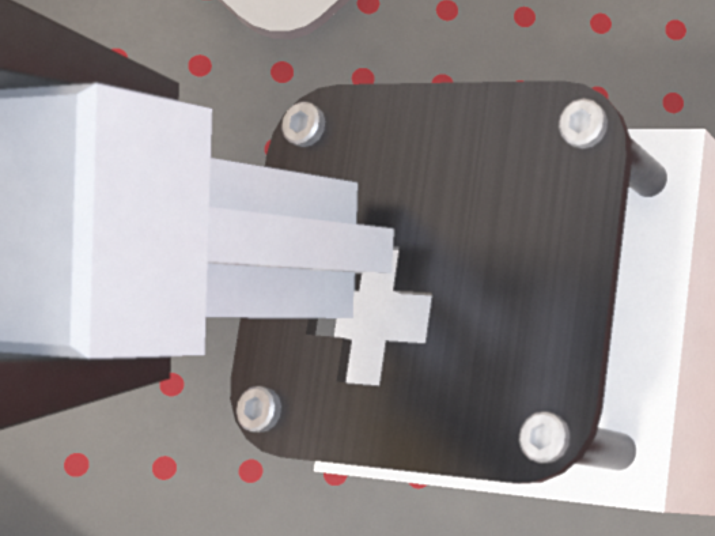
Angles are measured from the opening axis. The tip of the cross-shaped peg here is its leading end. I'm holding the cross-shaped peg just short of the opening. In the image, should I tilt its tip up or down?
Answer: Down

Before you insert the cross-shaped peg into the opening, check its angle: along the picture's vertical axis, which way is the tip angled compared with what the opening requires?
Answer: Up

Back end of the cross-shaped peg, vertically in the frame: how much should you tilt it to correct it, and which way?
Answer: 11°, up

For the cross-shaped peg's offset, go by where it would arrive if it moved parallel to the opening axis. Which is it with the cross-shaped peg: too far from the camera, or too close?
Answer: Too far from the camera, 4.7 mm.

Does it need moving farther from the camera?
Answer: No.

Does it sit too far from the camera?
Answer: Yes.

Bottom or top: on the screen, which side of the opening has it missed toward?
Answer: top

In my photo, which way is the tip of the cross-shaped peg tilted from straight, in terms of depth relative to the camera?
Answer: Toward the camera

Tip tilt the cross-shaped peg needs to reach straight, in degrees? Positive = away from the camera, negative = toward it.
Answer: +2°

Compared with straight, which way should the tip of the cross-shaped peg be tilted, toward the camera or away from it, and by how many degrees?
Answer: Away from the camera, 2°
